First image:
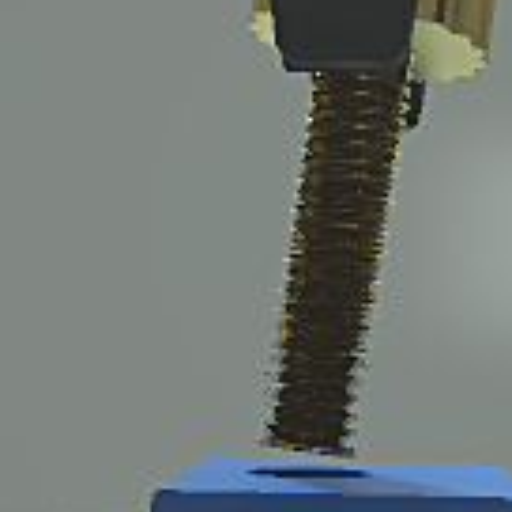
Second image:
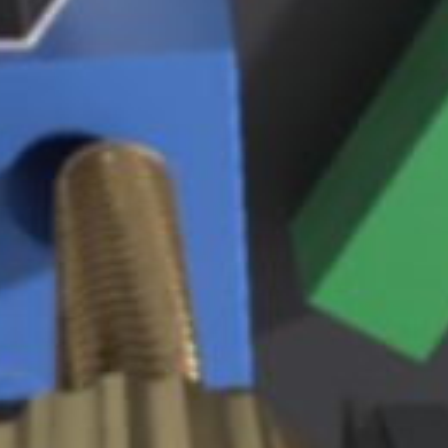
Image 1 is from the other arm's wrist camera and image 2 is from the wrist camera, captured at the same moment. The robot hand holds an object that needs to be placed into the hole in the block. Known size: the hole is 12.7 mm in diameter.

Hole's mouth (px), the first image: (311, 472)
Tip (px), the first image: (304, 451)
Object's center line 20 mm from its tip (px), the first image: (332, 277)
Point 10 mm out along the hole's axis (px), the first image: (314, 380)
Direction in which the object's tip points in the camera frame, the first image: [-0.15, 0.98, -0.16]
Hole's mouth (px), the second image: (67, 194)
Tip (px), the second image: (115, 191)
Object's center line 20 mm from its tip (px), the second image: (122, 308)
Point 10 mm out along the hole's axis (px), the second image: (61, 238)
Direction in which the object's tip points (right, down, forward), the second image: [-0.06, -0.46, 0.89]
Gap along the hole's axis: 2 mm
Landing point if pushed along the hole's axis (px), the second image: (115, 183)
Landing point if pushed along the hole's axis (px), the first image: (304, 469)
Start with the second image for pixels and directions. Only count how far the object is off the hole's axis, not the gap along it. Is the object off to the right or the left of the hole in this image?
The right
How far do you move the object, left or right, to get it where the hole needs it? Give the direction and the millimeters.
5 mm left
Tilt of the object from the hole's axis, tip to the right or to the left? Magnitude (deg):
4 degrees left
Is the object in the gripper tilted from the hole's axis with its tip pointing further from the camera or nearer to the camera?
Nearer
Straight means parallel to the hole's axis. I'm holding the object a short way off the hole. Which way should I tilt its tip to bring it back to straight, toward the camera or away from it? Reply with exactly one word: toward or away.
away
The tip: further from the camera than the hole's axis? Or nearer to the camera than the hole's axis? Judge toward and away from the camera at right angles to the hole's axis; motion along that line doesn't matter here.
Nearer
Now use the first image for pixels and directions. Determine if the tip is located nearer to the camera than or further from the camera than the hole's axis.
Further
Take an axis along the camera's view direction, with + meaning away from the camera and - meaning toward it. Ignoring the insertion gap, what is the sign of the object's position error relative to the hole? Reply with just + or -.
+
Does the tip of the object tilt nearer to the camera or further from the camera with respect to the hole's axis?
Nearer
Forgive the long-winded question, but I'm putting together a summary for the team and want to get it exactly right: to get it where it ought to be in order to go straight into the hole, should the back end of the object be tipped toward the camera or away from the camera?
Toward
